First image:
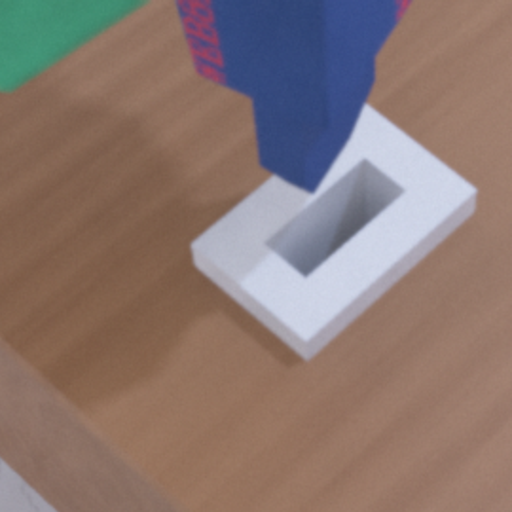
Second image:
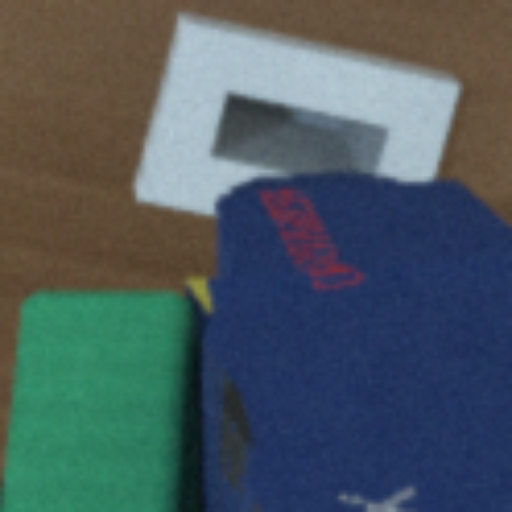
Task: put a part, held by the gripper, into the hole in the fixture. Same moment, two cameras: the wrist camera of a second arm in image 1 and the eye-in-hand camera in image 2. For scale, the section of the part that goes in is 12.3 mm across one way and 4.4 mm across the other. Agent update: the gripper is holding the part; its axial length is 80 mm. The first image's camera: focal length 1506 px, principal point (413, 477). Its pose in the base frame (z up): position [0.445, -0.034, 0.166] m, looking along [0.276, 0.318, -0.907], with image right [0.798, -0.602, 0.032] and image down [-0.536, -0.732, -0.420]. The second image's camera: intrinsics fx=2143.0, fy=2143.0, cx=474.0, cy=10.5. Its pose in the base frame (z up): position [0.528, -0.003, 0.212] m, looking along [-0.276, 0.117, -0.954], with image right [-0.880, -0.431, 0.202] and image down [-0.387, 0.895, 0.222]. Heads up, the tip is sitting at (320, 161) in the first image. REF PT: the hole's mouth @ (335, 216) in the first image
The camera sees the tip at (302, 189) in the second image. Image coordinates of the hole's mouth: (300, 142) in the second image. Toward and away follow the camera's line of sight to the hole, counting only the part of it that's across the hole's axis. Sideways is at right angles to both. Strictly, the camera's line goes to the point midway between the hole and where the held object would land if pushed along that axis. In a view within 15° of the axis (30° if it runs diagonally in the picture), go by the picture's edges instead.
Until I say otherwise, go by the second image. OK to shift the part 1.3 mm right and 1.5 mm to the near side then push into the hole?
No. Twist the part 16° clockwise, as seen from its back end. Then make that move, and slide it straight in.
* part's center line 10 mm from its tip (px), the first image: (316, 88)
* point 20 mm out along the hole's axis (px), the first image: (332, 71)
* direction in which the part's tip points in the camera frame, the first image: [-0.02, 0.40, 0.92]
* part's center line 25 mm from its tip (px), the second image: (359, 304)
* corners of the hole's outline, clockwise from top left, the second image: (227, 91), (389, 127), (371, 191), (209, 156)
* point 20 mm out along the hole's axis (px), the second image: (336, 222)
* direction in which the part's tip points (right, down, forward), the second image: [-0.22, -0.22, 0.95]
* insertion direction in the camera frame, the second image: [-0.20, -0.22, 0.95]
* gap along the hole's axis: 6.3 mm
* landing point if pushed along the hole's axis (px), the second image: (292, 164)
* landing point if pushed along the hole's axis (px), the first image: (321, 203)
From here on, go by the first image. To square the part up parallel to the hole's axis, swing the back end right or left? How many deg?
1° right
